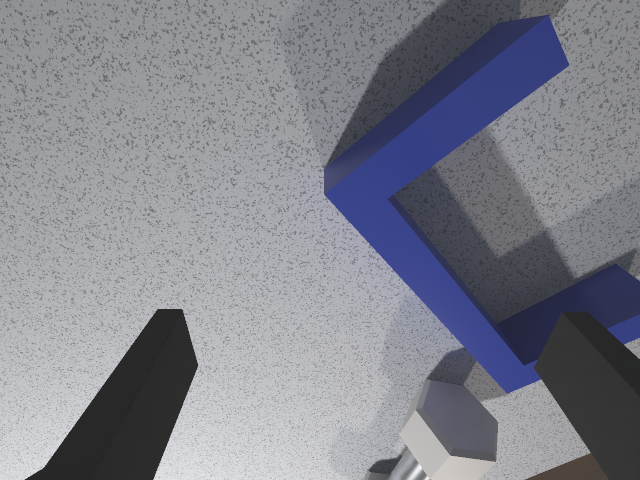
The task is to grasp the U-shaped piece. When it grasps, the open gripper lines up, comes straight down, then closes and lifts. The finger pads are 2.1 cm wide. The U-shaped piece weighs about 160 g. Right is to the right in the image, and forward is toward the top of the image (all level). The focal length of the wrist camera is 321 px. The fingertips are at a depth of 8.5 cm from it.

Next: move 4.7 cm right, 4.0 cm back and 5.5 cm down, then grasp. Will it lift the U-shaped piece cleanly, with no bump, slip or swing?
No
